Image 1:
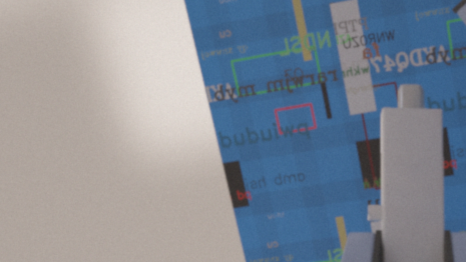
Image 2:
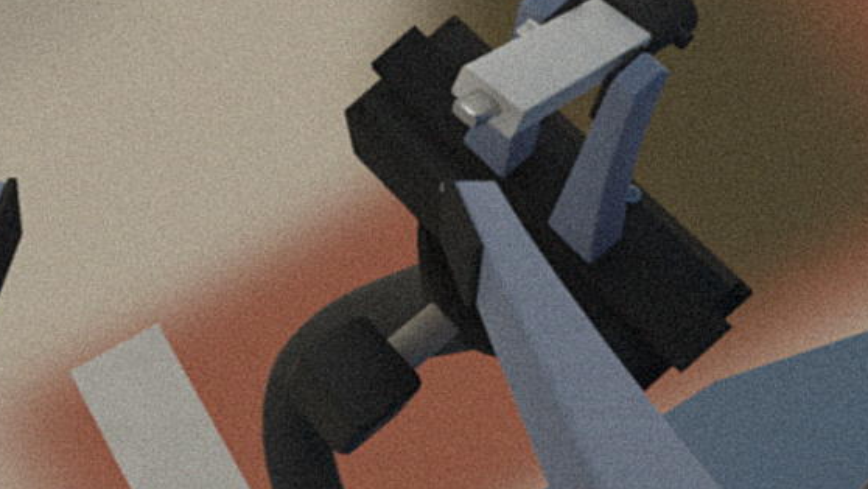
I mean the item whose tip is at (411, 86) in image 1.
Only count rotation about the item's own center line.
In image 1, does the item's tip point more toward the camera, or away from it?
away

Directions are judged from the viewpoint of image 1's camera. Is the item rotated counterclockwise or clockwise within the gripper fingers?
clockwise
